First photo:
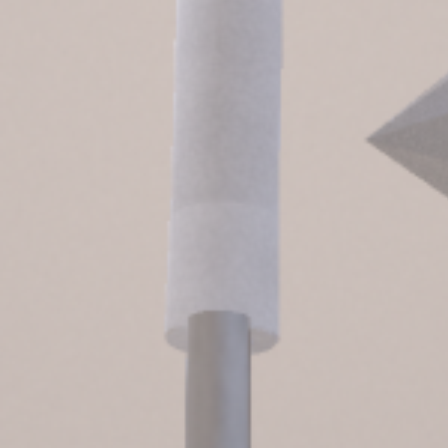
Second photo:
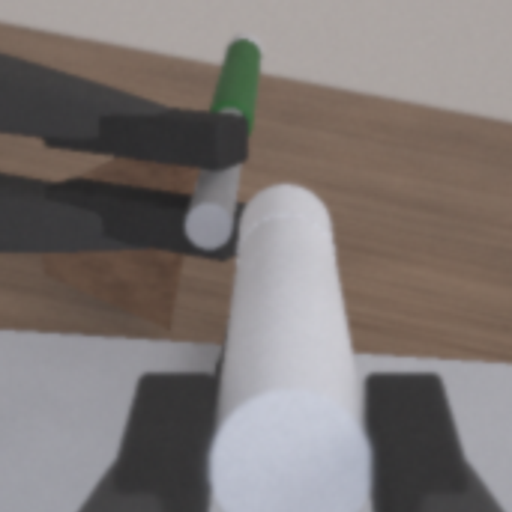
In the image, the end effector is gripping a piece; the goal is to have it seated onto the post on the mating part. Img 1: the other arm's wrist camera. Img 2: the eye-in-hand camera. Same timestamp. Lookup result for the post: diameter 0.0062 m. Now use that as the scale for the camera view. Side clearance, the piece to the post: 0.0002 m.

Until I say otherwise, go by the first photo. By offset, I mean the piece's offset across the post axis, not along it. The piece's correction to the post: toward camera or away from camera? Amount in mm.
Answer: Toward camera, 10.3 mm.
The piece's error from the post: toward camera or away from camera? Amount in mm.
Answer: Away from camera, 10.3 mm.
